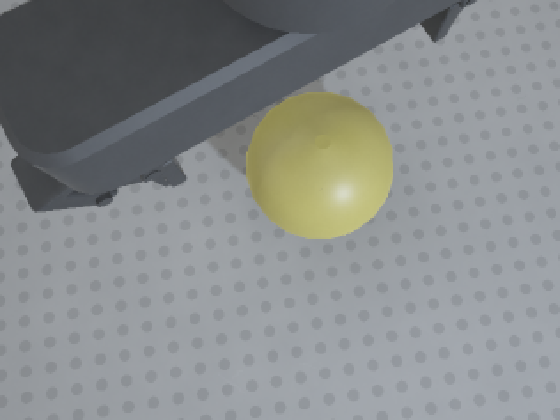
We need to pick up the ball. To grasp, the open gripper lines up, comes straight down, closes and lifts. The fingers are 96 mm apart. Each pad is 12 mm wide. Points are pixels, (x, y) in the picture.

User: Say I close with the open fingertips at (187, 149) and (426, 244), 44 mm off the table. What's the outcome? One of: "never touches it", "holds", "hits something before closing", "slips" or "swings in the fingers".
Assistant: slips
